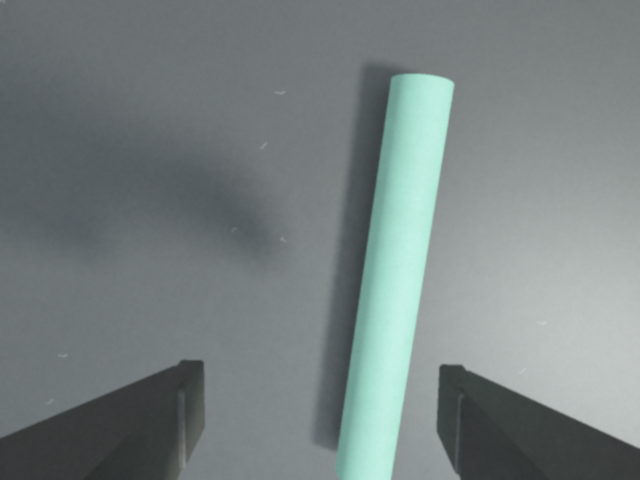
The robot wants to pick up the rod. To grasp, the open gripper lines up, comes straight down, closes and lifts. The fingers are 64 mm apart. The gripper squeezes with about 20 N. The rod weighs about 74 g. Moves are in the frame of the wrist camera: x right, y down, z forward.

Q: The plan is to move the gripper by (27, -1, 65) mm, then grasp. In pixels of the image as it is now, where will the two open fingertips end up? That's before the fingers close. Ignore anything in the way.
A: (307, 339) and (463, 342)

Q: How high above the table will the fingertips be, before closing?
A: 21 mm

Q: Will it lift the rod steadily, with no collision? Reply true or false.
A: false

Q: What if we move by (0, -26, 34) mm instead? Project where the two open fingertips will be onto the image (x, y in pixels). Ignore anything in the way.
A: (228, 288) and (412, 291)

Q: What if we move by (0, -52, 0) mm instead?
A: (205, 206) and (437, 209)

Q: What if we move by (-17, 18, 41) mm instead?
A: (185, 407) and (362, 410)

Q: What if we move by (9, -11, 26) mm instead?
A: (252, 336) and (446, 339)

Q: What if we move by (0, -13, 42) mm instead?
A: (233, 320) and (408, 323)

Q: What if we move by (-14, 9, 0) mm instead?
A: (154, 427) and (386, 431)

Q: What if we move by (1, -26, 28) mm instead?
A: (227, 290) and (419, 293)

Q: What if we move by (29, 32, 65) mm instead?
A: (313, 421) and (468, 424)
